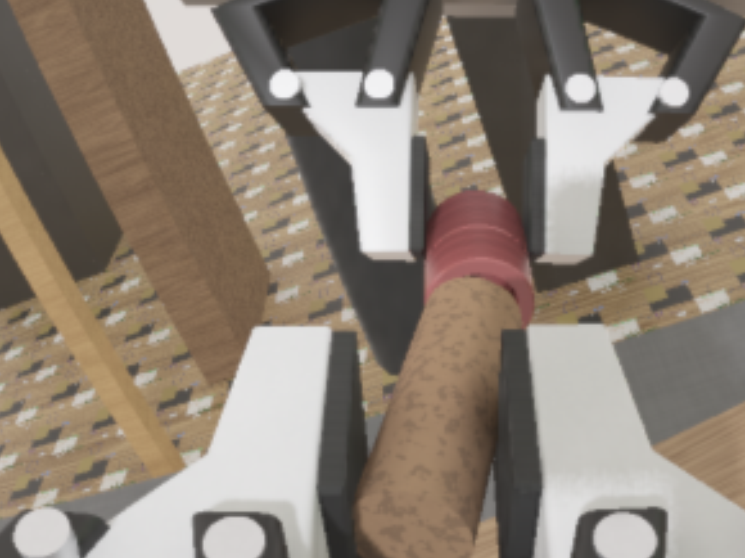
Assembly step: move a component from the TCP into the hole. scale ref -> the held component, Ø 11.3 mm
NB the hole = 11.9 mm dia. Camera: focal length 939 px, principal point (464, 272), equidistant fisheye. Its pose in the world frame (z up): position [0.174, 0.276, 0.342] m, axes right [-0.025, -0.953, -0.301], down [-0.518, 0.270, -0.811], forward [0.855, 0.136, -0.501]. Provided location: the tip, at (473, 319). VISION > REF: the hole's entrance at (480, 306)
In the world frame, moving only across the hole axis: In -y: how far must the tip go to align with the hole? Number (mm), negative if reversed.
-3.4
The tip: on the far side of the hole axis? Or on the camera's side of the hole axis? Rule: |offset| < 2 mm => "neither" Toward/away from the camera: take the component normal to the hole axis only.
Camera's side
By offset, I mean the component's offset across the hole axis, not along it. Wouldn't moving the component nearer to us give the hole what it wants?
No
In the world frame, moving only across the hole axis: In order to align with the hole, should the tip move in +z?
No
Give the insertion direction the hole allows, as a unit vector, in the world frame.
[1.00, 0.00, -0.01]
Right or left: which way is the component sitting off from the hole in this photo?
left
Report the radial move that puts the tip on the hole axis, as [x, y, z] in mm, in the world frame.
[-0.1, 3.4, -17.6]
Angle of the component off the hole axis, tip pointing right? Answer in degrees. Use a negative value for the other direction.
11
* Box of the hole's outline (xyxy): [441, 273, 518, 338]
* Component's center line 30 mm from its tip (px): (418, 504)
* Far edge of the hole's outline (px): (481, 338)
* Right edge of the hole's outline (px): (519, 304)
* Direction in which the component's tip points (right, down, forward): [0.17, -0.51, 0.84]
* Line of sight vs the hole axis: 33°
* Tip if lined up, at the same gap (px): (488, 436)
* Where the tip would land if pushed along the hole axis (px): (466, 201)
